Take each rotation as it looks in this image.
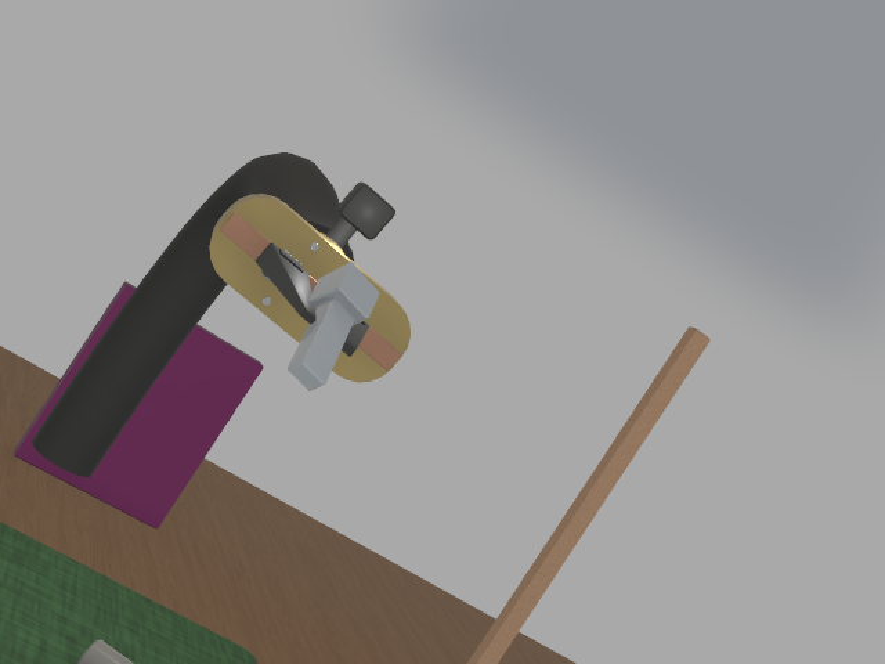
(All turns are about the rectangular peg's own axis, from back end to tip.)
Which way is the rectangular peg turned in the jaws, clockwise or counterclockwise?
clockwise
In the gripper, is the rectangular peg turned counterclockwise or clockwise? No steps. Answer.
clockwise
